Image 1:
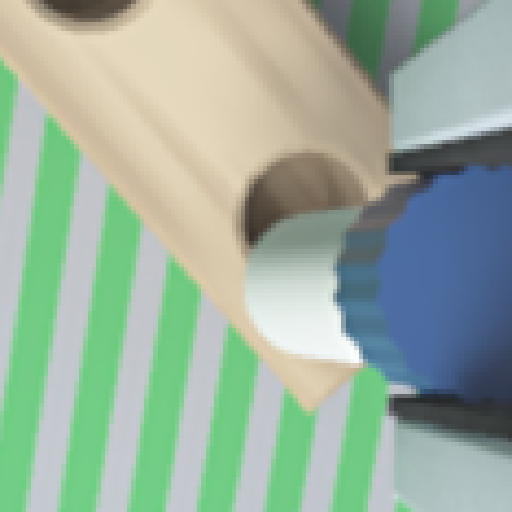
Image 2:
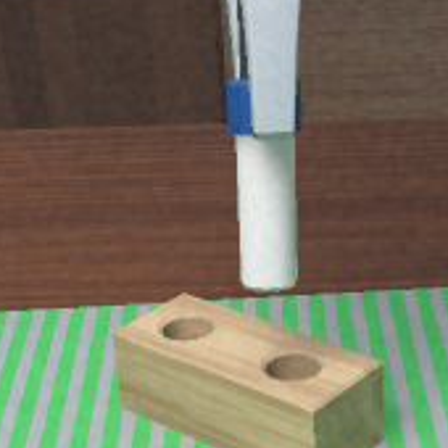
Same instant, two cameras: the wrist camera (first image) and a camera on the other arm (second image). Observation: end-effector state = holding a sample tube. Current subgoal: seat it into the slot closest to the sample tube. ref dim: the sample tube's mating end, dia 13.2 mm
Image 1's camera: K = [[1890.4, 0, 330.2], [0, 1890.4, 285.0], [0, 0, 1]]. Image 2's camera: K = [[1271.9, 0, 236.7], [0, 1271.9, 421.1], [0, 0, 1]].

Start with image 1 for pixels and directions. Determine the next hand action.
Tilt the sample tube's back end 3° to the left and 11° toward the bottom of the picture, pivoting on its tip. Shift the sample tube 5.1 mm to the right and 2.3 mm toward the top of the picture. Then push it straight in.
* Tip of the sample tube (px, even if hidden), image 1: [310, 285]
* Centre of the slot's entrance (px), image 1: [308, 218]
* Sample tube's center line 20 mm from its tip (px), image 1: [374, 284]
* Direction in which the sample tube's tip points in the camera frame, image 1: [-0.28, 0.00, 0.96]
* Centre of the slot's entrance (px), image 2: [292, 364]
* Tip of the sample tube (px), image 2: [269, 284]
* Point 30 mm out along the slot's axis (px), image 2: [287, 254]
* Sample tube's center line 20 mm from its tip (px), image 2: [267, 200]
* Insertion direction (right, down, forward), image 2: [0.06, 0.84, 0.54]
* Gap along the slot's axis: 24.0 mm
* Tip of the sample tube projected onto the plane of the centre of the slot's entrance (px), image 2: [274, 372]
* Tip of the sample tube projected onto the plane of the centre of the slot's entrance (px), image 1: [261, 241]
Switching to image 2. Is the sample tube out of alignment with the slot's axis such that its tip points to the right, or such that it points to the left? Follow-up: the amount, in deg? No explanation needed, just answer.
1° left
